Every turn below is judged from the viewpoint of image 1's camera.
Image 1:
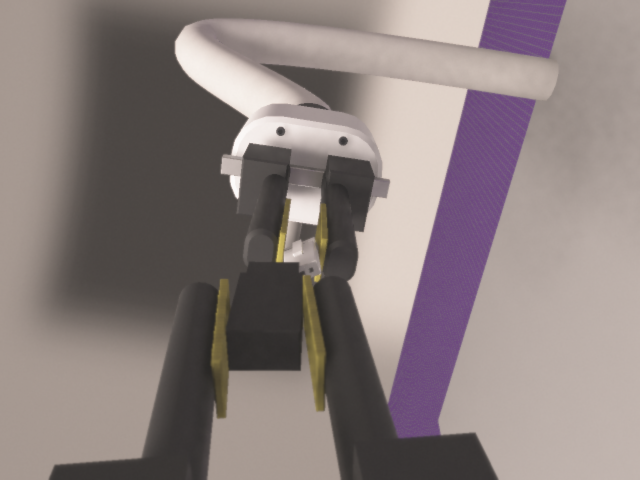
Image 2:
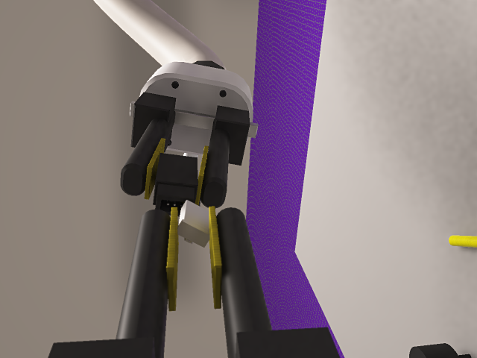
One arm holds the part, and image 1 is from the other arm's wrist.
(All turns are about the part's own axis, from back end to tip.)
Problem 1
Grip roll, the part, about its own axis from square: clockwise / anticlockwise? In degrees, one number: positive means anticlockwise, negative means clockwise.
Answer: 30

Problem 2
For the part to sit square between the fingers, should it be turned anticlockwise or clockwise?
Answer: Clockwise
